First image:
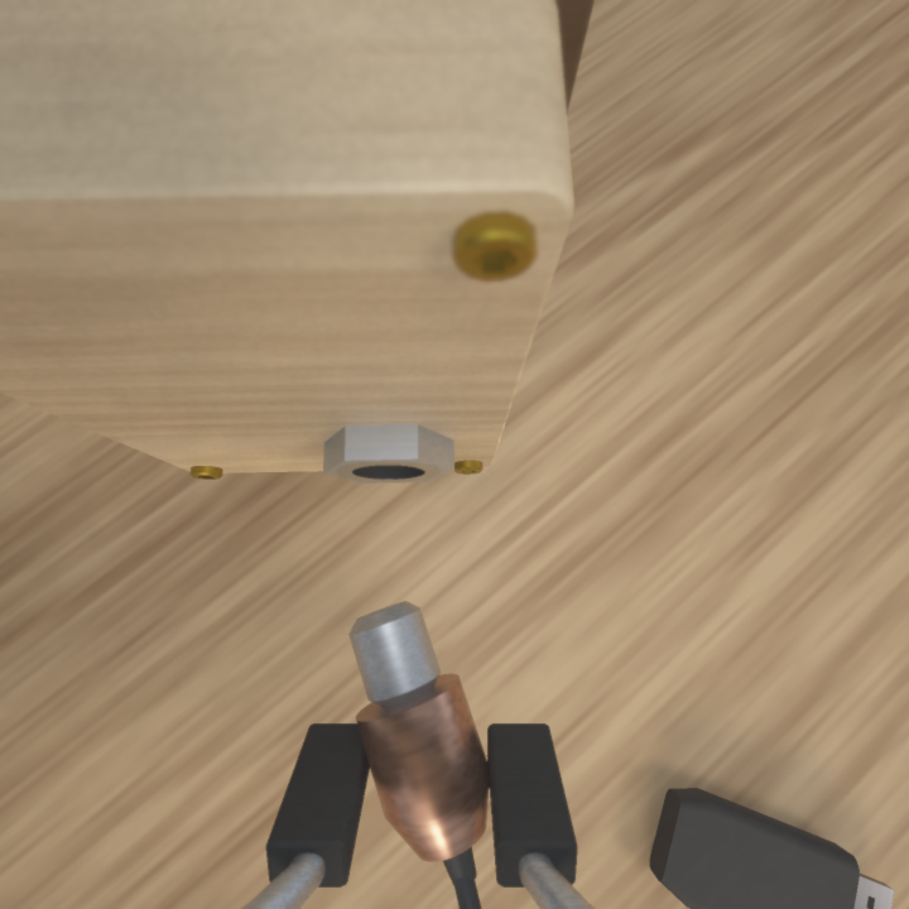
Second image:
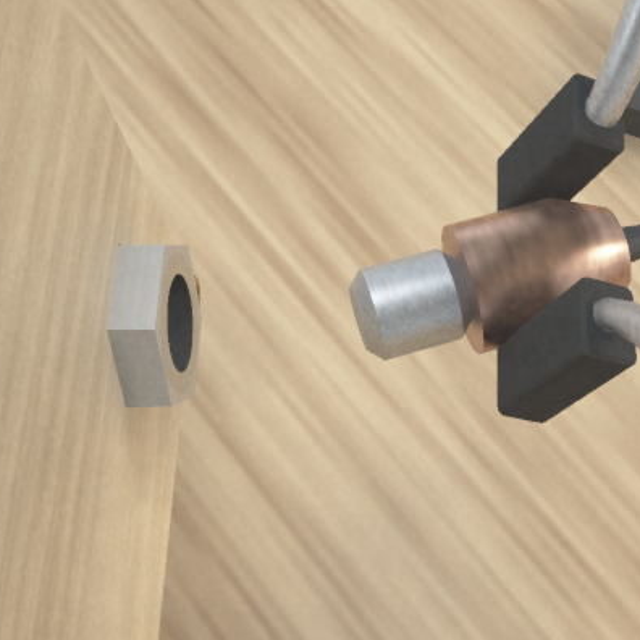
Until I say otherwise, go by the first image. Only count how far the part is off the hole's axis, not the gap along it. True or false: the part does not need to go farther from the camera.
False
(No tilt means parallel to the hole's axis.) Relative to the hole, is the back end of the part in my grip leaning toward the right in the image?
Yes
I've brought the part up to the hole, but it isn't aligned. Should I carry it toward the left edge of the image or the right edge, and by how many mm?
The right edge, 1.0 mm
